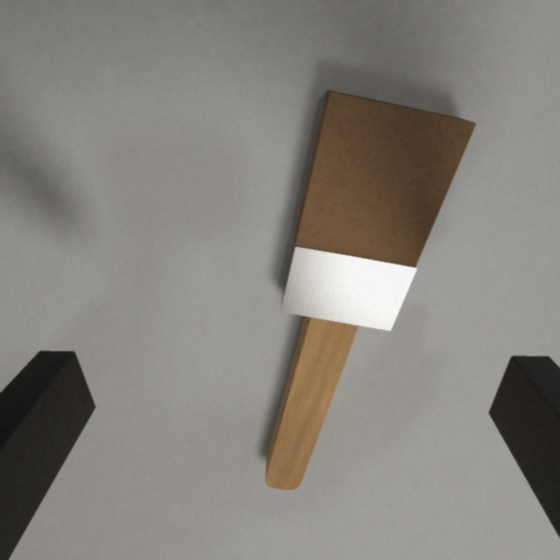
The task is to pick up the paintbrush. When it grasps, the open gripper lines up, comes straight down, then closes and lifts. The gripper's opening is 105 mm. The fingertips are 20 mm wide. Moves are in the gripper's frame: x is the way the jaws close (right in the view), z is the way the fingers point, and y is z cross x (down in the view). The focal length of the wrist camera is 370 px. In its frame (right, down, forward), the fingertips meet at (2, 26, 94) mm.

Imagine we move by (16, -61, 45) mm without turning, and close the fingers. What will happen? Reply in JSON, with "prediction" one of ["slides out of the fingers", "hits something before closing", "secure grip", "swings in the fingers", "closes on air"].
{"prediction": "secure grip"}
